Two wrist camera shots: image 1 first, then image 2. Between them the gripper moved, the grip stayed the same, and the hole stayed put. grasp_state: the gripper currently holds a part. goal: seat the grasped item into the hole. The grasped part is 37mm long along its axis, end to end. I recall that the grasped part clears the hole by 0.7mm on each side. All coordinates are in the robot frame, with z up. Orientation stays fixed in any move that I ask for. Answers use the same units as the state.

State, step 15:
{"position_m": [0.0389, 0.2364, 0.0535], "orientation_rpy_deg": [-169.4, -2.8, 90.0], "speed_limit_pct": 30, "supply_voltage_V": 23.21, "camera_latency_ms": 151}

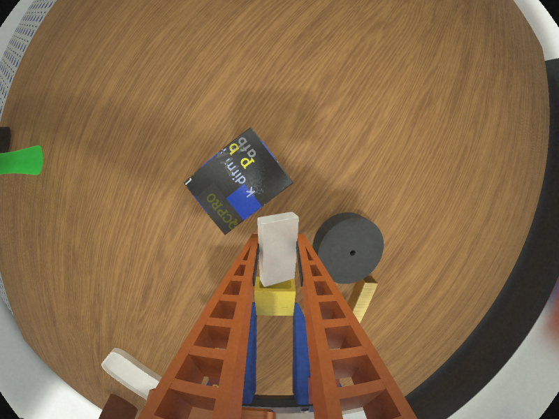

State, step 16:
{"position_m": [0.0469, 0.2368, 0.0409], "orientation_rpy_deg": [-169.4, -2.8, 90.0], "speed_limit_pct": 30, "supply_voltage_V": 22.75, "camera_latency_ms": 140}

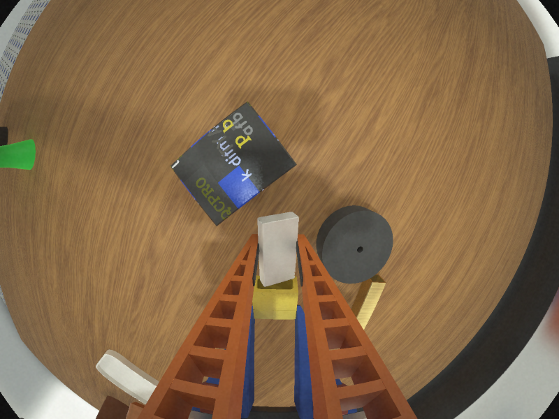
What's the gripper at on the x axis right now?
0.0469 m
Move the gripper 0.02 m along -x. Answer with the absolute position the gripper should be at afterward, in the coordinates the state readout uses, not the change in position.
[0.0269, 0.2368, 0.0409]
